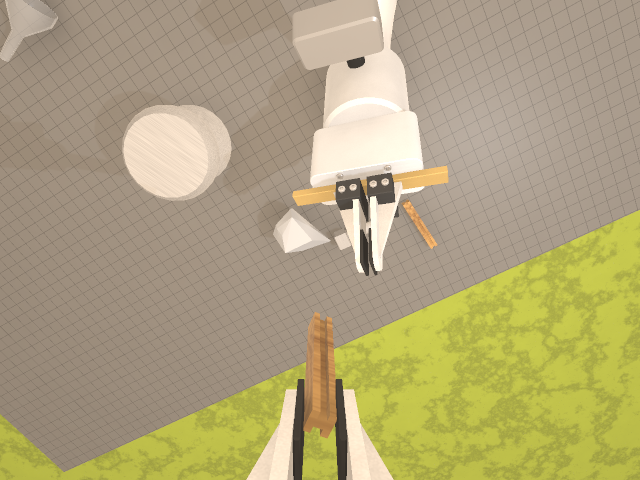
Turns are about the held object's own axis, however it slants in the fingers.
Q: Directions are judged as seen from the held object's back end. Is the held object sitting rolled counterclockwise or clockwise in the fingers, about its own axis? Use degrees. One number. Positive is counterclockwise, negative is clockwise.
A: -22

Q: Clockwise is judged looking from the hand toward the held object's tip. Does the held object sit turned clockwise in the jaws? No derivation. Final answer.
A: yes

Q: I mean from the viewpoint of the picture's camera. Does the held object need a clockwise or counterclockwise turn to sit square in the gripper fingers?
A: counterclockwise

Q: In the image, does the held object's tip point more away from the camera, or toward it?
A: away
